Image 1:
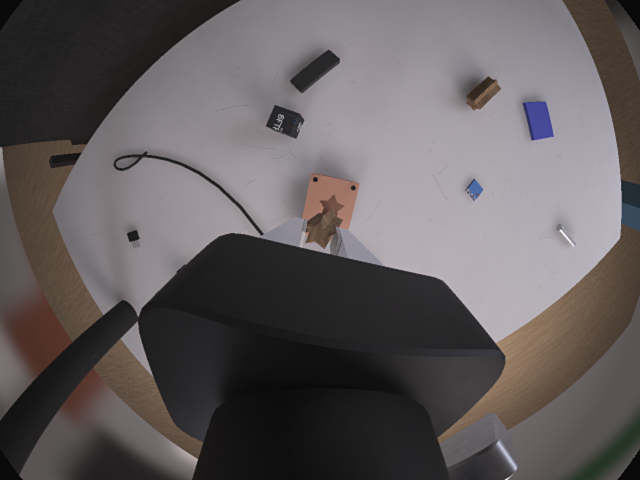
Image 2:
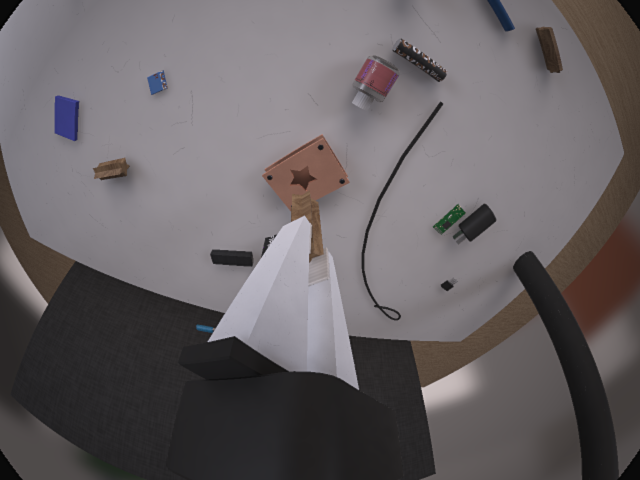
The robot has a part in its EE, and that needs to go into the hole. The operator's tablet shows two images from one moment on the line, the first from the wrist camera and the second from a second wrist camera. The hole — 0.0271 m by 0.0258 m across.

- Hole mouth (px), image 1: (331, 207)
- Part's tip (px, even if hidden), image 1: (330, 220)
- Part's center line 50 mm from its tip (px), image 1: (318, 232)
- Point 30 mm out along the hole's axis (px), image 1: (330, 213)
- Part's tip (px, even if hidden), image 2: (303, 200)
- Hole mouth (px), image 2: (302, 178)
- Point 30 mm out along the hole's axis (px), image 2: (300, 194)
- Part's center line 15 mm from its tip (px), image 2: (304, 213)
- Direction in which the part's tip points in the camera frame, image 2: [-0.07, -0.75, 0.66]
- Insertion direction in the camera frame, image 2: [-0.03, -0.65, 0.76]
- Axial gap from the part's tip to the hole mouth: 43.0 mm
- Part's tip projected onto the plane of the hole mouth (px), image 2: (305, 176)
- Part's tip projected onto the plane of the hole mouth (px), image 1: (330, 210)
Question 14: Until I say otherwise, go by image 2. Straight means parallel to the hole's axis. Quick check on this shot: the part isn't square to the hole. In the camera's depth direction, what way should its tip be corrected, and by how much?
Away from the camera, 8°
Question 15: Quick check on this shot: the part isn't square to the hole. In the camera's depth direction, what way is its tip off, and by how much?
Toward the camera, 8°
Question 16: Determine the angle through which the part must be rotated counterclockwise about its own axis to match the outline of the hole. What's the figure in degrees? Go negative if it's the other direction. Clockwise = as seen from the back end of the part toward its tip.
2
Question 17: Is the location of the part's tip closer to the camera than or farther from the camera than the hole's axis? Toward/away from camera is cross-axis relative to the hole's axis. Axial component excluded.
Closer
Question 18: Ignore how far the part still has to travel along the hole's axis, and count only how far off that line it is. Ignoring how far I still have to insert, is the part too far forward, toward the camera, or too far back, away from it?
It's too far forward.
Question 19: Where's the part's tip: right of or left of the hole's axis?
Right
